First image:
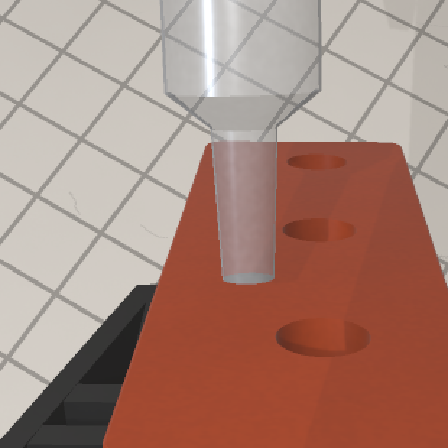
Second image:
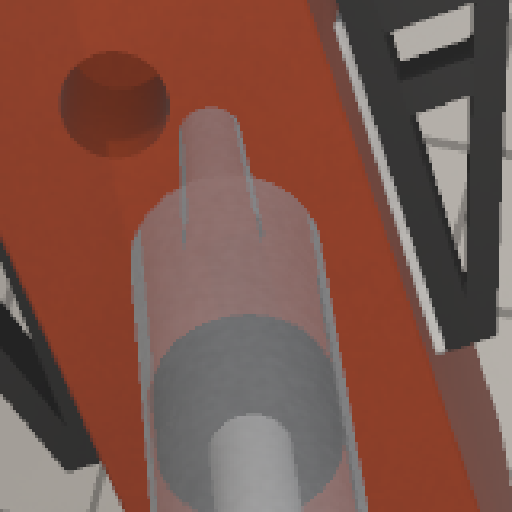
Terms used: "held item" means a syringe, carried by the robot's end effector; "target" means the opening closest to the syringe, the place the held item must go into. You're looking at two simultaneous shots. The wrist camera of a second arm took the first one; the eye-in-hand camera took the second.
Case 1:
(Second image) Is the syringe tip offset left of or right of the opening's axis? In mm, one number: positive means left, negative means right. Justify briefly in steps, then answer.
Tip at [209, 135], opening at [114, 105]
Gap along the axis ≈ 4.3 mm
Pushed straight in, it lands at [210, 111]
Its miss has a component of 95.9 px right
Scale that way ≈ 13.28 px/mm
Offset = 95.9 / 13.28 = 7.2 mm
Final answer: -7.2
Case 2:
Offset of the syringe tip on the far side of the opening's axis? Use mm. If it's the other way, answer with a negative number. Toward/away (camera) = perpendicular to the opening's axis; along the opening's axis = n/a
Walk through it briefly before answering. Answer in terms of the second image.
The second image: tip at [209, 135], opening at [114, 105]
The first image: tip at [248, 278], opening at [323, 336]
Let g be the gap along the axis, d the offset away from the second image's camera, and s the offset to the right in the second image
s ≈ 7.2 mm
In the second image it looks 1.4 mm out along the axis: 0.39 g + 0.92 d - 0.04 s = 1.4
In the first image it looks 5.0 mm out along the axis: 0.91 g + 0.38 d + 0.15 s = 5.0
Solving: g = 4.3 mm, d = 0.0 mm
Final answer: 0.0
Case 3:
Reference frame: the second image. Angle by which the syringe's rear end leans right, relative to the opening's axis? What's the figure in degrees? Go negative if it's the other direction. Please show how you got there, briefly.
Tip at [209, 135]
30 mm back along its center line: [241, 380]
If it were straight, that would be at [208, 330]
The difference has a component of 36.3 px right
At about 15.36 px/mm, that's 36.3 / 15.36 = 2.4 mm
Its rear end leans asin(2.4 / 30) = 5° that way, so its tip points left
Final answer: 5
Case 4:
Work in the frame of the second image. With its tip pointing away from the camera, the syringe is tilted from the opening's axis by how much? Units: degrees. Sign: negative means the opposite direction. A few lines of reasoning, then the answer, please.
Tip at [209, 135]
30 mm back along its center line: [241, 380]
If it were straight, that would be at [208, 330]
The difference has a component of 50.9 px farther from the camera
At about 13.81 px/mm, that's 50.9 / 13.81 = 3.7 mm
Its rear end leans asin(3.7 / 30) = 7° that way, so its tip points closer to the camera
Final answer: -7
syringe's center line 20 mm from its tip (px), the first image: [241, 44]
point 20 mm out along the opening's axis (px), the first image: [327, 108]
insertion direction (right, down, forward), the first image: [0.00, 0.92, 0.39]
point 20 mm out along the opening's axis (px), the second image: [104, 224]
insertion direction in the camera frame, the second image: [0.01, -0.65, 0.76]
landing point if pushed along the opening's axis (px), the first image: [248, 322]
